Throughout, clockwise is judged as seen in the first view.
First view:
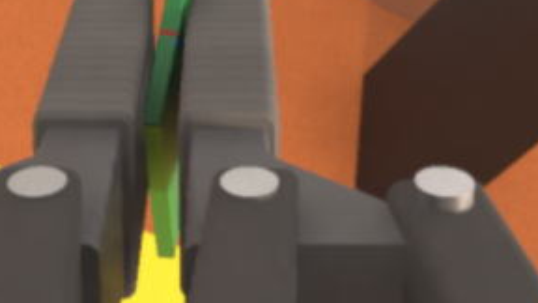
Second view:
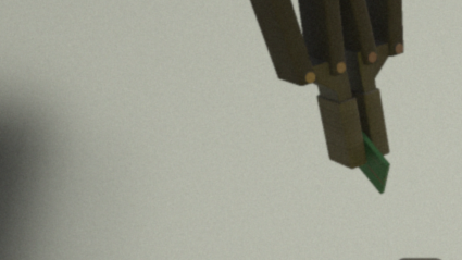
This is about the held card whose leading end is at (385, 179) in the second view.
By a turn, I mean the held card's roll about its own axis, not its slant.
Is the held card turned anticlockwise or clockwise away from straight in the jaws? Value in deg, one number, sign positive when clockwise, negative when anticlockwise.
7

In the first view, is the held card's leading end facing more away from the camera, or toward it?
Away

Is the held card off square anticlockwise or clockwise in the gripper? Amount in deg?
Clockwise, 7 deg
